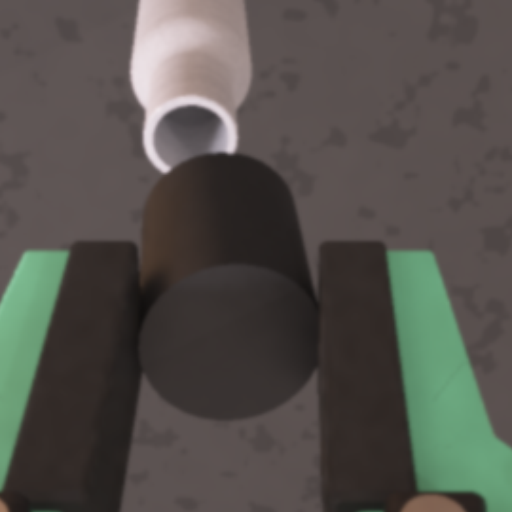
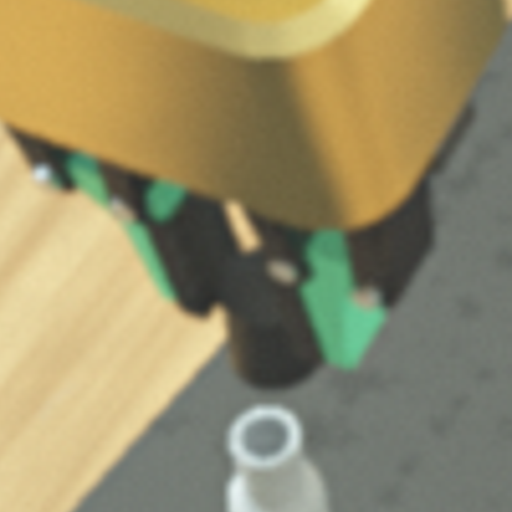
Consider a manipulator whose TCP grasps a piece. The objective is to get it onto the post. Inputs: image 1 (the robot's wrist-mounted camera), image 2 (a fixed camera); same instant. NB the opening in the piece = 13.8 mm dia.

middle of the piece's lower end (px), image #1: (219, 219)
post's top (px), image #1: (190, 139)
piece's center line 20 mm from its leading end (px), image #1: (231, 336)
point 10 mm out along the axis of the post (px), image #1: (190, 177)
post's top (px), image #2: (265, 436)
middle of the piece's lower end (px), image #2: (276, 353)
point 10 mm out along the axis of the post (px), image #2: (259, 406)
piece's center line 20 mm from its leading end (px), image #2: (268, 288)
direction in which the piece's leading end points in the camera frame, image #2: [-0.07, 0.59, 0.81]
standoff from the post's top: 24.9 mm
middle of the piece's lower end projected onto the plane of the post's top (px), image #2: (290, 429)
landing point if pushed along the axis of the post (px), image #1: (215, 115)

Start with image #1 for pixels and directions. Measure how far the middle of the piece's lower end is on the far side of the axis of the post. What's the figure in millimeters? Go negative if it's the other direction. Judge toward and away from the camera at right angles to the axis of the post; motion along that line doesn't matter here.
-3.2
